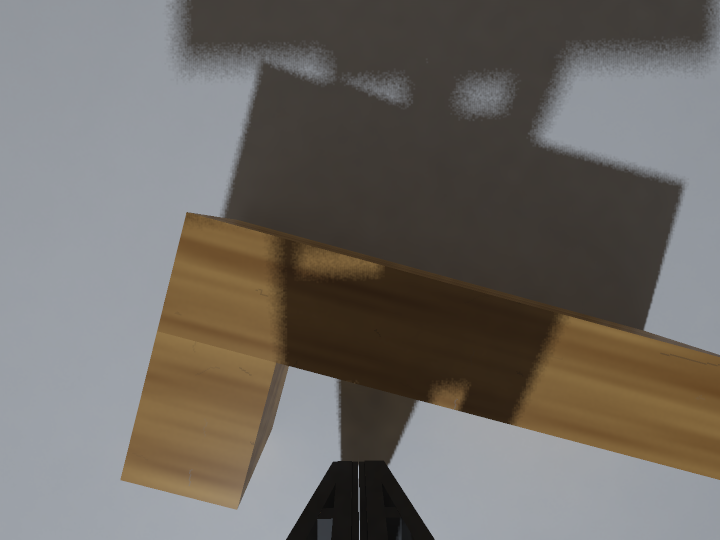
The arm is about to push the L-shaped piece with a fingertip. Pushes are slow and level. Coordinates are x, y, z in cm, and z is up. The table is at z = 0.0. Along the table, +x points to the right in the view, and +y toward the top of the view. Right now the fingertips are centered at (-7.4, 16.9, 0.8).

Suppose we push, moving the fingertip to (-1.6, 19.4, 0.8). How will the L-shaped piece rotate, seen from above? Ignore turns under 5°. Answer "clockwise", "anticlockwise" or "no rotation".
anticlockwise

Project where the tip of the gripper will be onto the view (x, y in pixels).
(609, 379)

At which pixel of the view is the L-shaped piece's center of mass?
(399, 343)

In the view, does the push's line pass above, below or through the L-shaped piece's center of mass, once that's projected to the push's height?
Below it

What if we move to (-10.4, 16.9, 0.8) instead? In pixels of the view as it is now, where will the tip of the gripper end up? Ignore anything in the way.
(230, 488)

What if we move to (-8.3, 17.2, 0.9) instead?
(322, 478)
